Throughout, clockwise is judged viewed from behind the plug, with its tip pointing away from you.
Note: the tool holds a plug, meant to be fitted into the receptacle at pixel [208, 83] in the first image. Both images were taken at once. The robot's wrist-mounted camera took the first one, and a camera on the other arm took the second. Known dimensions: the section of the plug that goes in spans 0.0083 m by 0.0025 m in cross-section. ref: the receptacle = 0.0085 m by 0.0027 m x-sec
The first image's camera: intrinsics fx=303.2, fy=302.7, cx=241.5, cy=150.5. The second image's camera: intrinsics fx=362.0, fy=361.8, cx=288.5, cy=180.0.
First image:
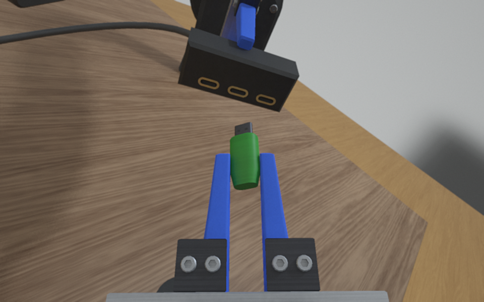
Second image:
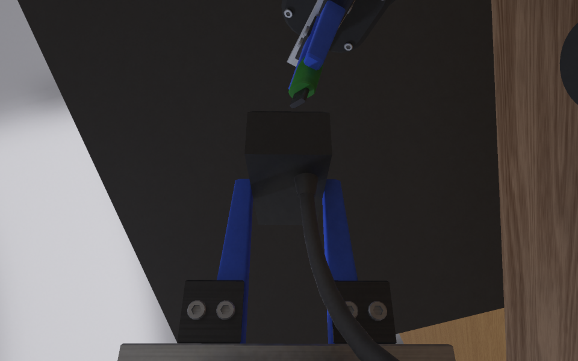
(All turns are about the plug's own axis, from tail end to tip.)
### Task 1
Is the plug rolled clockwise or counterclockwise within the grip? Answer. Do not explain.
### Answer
counterclockwise

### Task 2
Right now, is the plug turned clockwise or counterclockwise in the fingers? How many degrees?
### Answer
counterclockwise, 23°

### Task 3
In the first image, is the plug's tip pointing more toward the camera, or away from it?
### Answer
away
